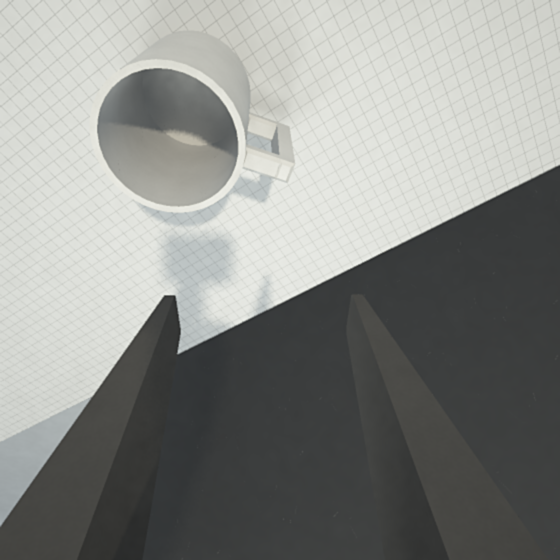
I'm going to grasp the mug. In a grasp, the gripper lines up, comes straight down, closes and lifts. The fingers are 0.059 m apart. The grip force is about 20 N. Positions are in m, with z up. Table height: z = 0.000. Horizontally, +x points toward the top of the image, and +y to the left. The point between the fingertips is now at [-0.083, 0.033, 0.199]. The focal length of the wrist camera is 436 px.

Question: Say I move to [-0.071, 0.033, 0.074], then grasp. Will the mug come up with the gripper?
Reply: Yes

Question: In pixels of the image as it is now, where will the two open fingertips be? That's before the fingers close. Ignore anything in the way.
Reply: [211, 150] and [315, 151]
